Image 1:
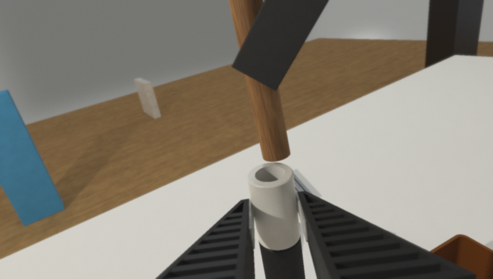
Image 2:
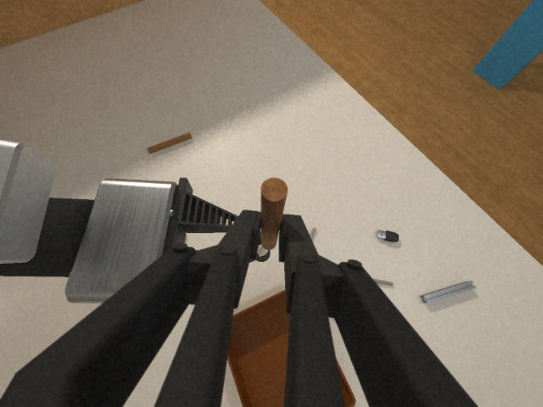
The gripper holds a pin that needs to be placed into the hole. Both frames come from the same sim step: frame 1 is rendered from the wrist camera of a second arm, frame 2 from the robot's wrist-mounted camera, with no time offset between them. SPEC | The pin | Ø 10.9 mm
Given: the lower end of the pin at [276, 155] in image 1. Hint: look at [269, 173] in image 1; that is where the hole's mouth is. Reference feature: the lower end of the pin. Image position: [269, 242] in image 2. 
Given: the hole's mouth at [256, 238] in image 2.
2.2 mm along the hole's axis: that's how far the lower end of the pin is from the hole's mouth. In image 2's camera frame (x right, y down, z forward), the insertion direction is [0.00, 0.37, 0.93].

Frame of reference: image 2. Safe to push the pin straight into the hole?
No. Tilt the pin's tail end 3.3 deg left and 3.0 deg toward the bottom of the picture, pivoting on its tip. Move the pin 9.2 mm left and 3.7 mm toward the top of the picture. Then guide it straight in.
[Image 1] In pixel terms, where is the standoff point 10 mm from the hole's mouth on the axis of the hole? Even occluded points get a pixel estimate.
[266, 149]
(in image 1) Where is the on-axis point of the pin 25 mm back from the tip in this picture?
[264, 93]
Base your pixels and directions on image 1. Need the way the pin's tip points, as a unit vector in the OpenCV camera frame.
[0.21, 0.91, 0.36]
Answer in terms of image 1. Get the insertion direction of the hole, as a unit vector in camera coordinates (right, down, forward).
[0.16, 0.90, 0.41]
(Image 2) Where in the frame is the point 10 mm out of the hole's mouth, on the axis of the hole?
[255, 234]
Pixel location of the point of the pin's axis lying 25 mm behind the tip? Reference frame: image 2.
[270, 231]
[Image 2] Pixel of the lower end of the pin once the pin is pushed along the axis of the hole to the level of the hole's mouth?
[269, 243]
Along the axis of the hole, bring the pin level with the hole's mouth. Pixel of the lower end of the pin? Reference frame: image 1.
[277, 160]
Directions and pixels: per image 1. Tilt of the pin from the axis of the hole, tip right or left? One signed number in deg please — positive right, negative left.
3.1
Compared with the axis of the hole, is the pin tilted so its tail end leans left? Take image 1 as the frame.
Yes
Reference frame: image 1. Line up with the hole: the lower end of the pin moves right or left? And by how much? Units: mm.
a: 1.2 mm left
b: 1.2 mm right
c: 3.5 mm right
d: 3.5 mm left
d
